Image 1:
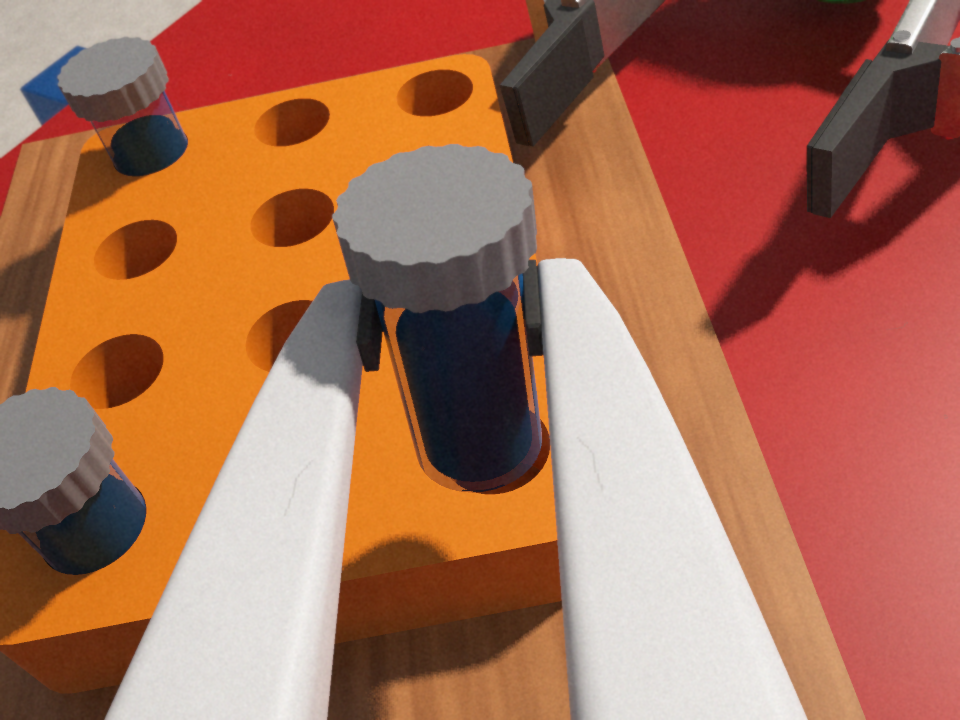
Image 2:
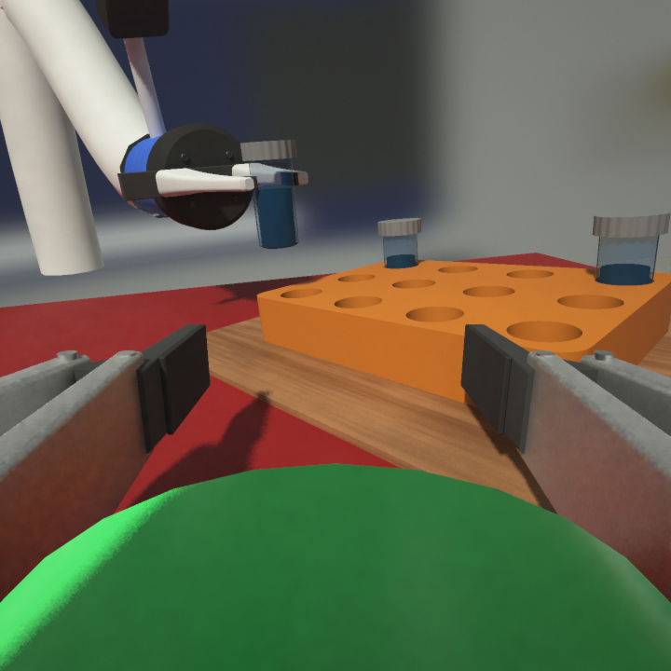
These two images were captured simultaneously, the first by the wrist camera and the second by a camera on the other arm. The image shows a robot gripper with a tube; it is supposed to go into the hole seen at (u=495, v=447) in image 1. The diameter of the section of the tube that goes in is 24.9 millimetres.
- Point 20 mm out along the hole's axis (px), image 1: (482, 394)
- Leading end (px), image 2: (279, 244)
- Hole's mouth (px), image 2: (301, 293)
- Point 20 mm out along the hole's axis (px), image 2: (297, 260)
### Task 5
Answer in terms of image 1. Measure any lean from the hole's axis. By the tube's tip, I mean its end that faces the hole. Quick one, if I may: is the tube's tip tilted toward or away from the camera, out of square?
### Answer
Toward
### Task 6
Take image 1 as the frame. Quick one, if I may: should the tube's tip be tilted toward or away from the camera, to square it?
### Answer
Away
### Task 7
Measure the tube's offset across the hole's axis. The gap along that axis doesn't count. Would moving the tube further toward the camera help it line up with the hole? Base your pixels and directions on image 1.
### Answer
No
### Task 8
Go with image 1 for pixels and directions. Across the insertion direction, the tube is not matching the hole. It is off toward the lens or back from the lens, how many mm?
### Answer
Toward the lens, 19 mm.
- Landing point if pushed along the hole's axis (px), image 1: (498, 518)
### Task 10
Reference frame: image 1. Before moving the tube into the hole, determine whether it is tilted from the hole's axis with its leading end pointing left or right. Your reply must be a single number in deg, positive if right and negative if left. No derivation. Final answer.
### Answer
-2
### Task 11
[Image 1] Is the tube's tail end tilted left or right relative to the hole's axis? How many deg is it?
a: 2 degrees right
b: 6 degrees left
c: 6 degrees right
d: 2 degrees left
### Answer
a
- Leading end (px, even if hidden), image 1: (479, 444)
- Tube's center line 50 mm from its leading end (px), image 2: (269, 158)
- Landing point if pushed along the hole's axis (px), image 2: (285, 289)
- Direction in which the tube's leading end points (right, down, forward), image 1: [0.12, 0.70, 0.70]
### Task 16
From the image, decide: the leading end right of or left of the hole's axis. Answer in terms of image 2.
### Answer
Left
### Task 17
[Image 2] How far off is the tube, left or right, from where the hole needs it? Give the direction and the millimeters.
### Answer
10 mm left
